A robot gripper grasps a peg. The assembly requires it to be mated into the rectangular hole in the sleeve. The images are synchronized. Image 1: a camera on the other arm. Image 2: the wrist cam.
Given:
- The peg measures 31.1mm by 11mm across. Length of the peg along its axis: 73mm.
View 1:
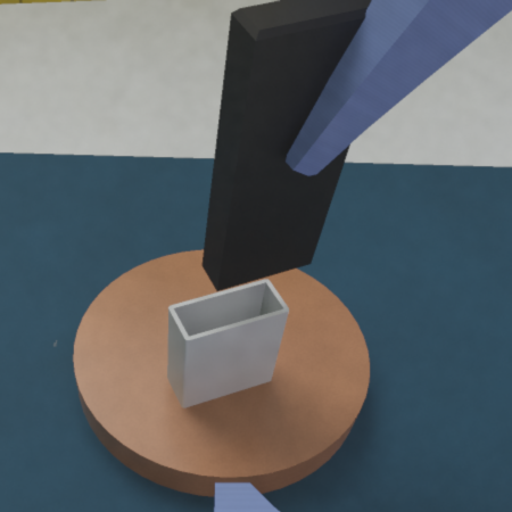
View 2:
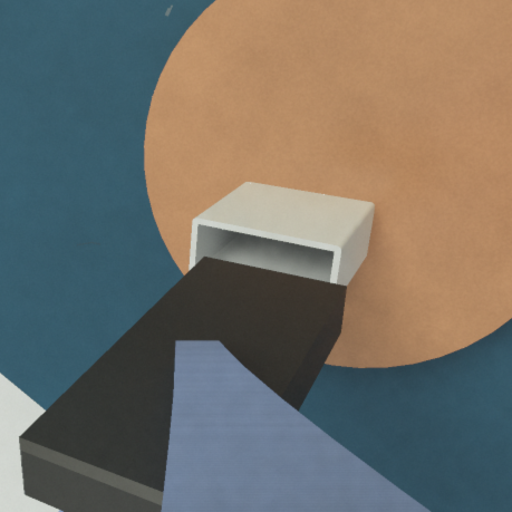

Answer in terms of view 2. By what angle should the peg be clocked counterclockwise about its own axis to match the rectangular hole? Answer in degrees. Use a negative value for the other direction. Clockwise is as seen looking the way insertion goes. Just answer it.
-1

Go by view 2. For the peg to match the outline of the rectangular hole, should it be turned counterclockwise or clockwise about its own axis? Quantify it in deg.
1 degree clockwise

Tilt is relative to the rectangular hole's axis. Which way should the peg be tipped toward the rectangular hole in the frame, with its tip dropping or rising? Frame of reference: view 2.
dropping

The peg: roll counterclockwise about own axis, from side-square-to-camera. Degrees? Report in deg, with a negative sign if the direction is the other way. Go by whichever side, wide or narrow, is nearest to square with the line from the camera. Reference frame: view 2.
+28
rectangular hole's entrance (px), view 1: (228, 308)
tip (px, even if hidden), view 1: (255, 267)
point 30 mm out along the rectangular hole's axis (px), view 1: (239, 232)
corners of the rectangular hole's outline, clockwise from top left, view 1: (173, 308), (266, 282), (284, 308), (188, 336)
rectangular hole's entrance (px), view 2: (260, 262)
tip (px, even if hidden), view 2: (272, 290)
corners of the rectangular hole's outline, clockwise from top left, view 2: (197, 223), (334, 251), (326, 303), (194, 272)
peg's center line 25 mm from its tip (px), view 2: (229, 346)
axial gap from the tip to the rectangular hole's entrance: 14.5 mm
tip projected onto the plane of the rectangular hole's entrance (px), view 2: (291, 268)
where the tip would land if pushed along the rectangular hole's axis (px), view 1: (249, 301)

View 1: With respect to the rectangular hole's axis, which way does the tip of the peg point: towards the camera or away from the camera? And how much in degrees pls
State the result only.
3 degrees away

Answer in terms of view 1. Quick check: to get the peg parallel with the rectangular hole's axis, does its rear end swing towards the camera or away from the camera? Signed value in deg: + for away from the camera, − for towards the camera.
+3
